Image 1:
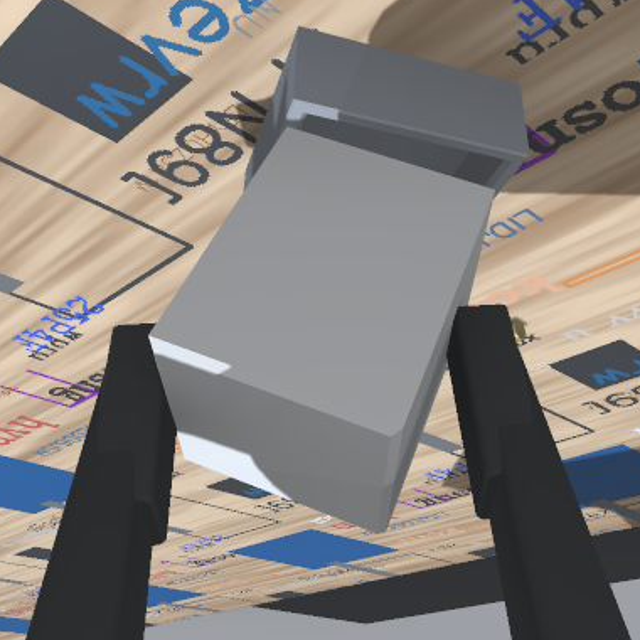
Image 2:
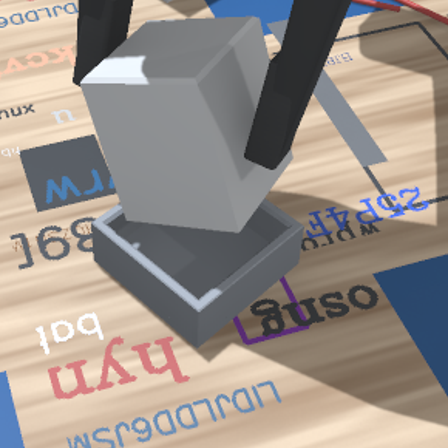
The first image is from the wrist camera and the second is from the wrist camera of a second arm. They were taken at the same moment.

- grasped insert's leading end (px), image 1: (384, 224)
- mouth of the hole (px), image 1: (374, 199)
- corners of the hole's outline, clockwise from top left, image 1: (306, 117), (505, 163), (426, 264), (257, 232)
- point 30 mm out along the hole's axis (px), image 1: (374, 338)
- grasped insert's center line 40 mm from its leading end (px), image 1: (295, 405)
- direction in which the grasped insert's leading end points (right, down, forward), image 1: [0.34, -0.71, 0.62]
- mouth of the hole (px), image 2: (197, 223)
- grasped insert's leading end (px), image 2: (211, 192)
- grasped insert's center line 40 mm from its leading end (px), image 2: (176, 72)
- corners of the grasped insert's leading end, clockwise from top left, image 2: (188, 157), (288, 163), (238, 233), (132, 221)
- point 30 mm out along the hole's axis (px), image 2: (199, 152)
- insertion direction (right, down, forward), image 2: [0.04, 0.73, 0.69]
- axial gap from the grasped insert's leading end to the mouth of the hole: 9.4 mm
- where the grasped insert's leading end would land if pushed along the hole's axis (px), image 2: (210, 213)
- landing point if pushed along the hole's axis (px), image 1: (384, 183)
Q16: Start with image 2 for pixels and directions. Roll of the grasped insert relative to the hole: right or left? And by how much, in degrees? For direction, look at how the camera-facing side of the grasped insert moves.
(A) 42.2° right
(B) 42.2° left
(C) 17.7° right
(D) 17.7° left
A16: C
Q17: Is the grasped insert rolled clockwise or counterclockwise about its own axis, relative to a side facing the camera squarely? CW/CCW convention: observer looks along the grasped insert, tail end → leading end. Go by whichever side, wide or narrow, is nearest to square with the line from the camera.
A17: clockwise
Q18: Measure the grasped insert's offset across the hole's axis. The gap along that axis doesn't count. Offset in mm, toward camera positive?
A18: -4.2 mm
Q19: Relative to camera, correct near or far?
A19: Near
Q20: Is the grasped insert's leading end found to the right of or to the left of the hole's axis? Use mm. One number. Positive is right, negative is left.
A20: 3.8
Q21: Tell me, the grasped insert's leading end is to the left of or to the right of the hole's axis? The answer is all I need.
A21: right
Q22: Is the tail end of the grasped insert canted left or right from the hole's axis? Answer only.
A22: left
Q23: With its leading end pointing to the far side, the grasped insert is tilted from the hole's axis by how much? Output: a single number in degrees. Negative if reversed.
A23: -14.8
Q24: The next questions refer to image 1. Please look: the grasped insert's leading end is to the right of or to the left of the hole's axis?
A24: right
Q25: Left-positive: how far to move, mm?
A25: 1.9 mm
